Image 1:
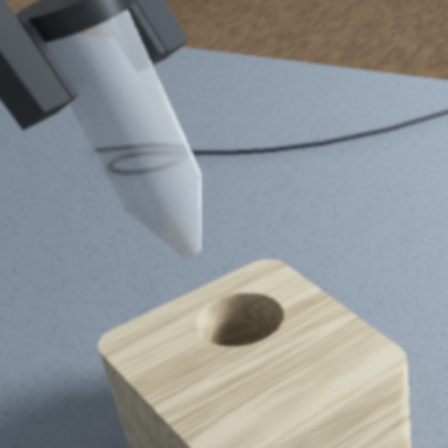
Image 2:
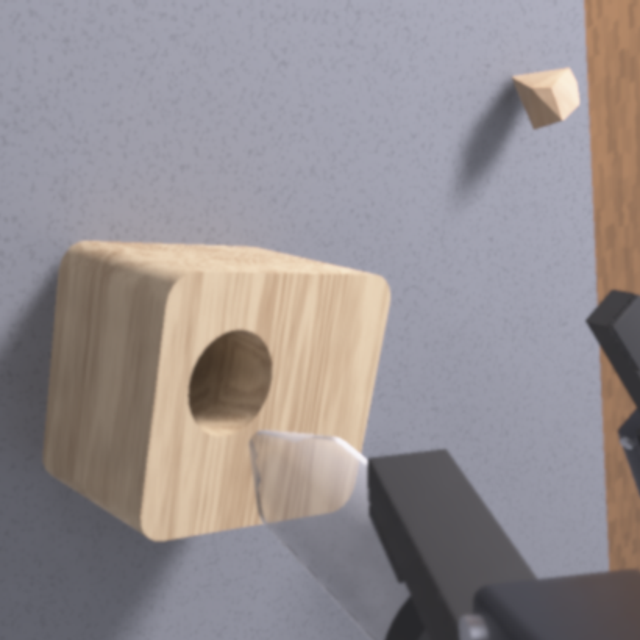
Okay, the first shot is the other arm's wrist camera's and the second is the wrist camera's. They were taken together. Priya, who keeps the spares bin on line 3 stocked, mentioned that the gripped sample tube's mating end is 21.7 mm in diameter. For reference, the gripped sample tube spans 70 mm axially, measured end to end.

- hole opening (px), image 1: [240, 318]
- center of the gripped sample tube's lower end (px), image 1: [191, 252]
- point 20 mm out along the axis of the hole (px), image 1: [230, 260]
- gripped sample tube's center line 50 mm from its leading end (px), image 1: [108, 79]
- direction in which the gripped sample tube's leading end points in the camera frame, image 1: [0.28, 0.80, 0.53]
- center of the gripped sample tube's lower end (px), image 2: [260, 442]
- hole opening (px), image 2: [231, 383]
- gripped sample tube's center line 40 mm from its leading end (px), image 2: [367, 544]
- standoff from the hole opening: 21 mm
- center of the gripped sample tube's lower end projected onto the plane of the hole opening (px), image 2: [196, 413]
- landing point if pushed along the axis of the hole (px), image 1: [204, 313]

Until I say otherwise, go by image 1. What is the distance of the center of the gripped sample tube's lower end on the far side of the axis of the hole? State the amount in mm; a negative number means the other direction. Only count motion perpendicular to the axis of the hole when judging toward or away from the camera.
5

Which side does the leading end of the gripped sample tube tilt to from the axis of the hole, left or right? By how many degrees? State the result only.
right, 12 deg

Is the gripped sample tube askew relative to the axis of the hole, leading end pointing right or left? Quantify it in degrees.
right, 12 deg

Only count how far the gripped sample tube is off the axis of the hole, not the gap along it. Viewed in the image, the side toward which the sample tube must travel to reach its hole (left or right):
Right

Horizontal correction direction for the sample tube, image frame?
right

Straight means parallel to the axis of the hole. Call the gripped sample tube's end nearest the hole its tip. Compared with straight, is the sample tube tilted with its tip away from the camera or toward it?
It's tilted with its tip toward the camera.

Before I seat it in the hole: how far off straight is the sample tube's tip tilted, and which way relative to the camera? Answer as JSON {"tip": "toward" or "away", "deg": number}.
{"tip": "toward", "deg": 8}
